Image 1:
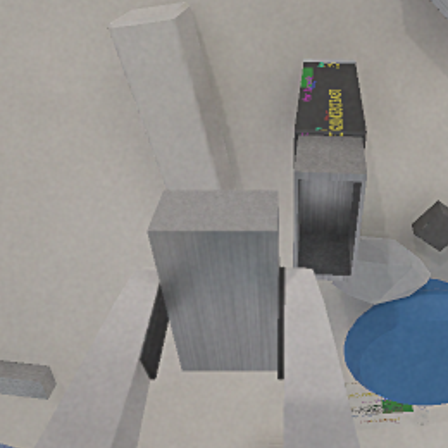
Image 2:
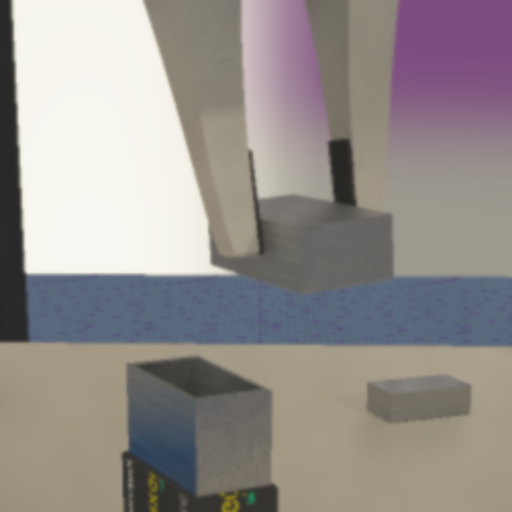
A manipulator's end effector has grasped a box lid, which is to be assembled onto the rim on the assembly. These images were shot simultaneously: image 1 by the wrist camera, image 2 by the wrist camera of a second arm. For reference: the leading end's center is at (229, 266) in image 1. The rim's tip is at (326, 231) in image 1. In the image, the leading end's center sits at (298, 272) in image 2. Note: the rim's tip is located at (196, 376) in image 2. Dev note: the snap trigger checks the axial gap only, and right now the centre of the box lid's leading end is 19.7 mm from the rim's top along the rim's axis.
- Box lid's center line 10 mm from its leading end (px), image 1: (224, 302)
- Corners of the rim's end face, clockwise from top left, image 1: (293, 171), (367, 174), (353, 281), (293, 278)
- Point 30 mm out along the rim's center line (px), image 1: (326, 328)
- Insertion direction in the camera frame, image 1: [0.07, -0.62, 0.78]
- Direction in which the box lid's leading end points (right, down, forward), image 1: [0.00, -0.62, 0.78]
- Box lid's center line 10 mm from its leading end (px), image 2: (296, 220)
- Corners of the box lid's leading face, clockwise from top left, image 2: (210, 265), (296, 252), (393, 279), (301, 295)
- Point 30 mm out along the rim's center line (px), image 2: (195, 221)
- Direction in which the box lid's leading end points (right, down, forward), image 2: [0.05, 0.94, 0.34]
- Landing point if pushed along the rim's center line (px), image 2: (296, 371)
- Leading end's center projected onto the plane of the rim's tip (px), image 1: (244, 210)

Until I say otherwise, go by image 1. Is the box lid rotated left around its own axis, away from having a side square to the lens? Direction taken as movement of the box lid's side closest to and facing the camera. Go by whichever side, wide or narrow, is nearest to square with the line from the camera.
Yes

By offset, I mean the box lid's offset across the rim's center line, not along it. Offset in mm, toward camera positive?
3 mm

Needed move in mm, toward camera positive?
-3 mm

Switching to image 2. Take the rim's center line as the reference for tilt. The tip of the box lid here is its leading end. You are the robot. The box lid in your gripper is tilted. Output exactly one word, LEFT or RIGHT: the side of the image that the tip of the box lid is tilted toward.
RIGHT

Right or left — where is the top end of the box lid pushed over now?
It is pushed over to the left.
